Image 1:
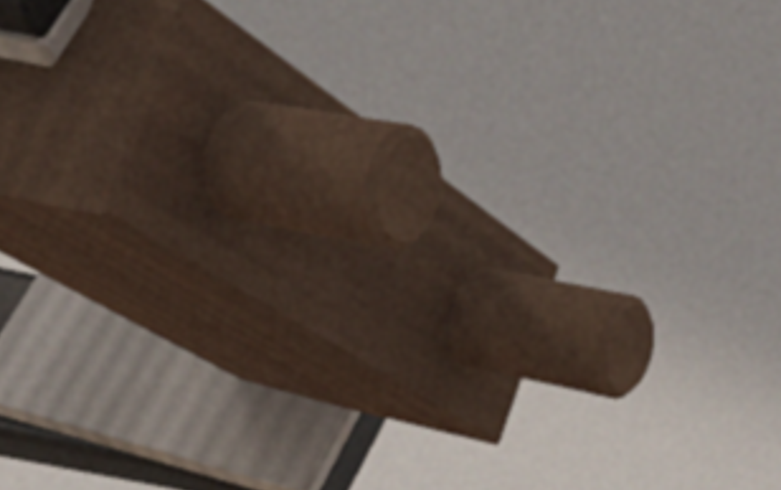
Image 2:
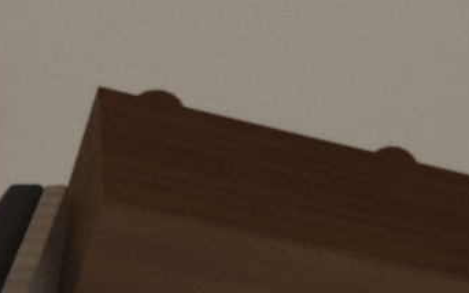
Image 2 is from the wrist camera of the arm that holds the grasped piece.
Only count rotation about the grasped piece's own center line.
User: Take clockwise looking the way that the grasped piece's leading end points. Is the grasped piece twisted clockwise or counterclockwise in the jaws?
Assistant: Clockwise
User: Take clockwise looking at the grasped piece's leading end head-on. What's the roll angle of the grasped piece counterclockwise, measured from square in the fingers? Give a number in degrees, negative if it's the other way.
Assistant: 18
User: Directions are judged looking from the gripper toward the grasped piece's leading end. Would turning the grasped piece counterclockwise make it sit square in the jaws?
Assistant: Yes
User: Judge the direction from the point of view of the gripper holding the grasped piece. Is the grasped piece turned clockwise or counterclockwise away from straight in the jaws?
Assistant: Clockwise
